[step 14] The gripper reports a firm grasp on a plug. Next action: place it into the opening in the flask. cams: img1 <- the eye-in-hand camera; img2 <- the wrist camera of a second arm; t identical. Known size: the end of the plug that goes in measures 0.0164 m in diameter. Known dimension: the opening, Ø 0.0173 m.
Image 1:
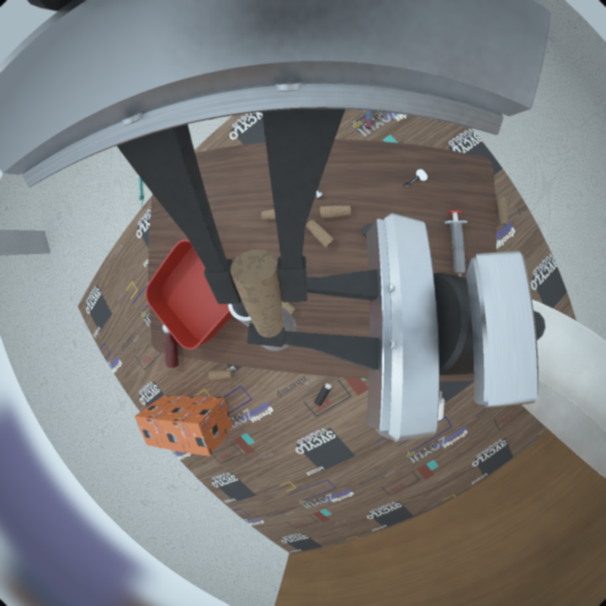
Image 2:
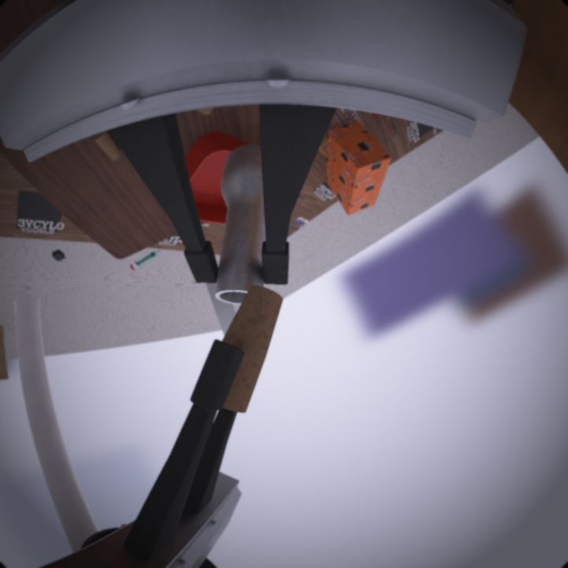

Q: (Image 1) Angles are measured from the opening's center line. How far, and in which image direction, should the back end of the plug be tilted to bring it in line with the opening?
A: 3.0° to the left
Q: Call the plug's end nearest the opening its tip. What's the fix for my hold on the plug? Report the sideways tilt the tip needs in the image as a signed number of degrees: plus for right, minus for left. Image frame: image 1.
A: 3.0°
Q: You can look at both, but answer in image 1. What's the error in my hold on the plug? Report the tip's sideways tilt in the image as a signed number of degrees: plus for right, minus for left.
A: -3.0°
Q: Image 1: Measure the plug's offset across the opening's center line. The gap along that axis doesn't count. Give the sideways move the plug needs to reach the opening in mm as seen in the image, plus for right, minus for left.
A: -13.1 mm
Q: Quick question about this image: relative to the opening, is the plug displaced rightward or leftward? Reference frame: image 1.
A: It's displaced rightward.
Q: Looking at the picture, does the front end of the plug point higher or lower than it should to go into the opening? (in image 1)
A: lower
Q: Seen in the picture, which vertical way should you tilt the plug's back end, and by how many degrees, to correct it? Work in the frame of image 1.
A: Down, 18.7°
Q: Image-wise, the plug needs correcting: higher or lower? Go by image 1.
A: Higher
